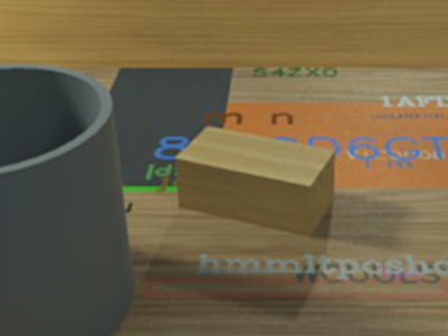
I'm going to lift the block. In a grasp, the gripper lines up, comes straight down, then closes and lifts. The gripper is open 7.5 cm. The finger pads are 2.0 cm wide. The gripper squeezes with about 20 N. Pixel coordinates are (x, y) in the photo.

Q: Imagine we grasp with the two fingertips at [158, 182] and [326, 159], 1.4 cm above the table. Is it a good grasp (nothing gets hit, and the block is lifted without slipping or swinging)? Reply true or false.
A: true
